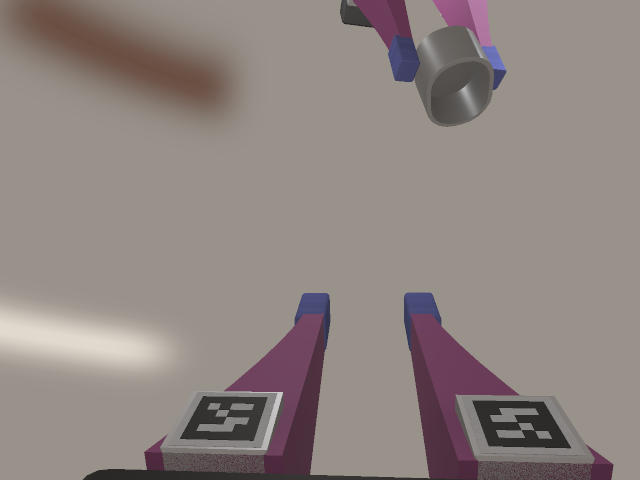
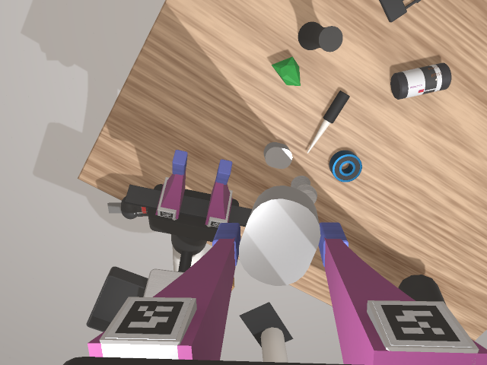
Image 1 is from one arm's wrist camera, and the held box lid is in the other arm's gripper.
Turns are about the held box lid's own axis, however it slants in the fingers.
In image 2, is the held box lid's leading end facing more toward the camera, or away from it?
Away

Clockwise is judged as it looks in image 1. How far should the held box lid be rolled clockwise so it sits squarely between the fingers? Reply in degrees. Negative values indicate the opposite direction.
21

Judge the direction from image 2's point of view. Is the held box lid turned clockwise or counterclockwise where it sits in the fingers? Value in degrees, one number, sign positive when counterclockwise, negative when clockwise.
-21

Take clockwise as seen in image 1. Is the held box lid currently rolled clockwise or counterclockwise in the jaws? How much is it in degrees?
Counterclockwise, 21°

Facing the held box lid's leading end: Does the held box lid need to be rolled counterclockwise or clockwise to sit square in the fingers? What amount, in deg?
Clockwise, 21°
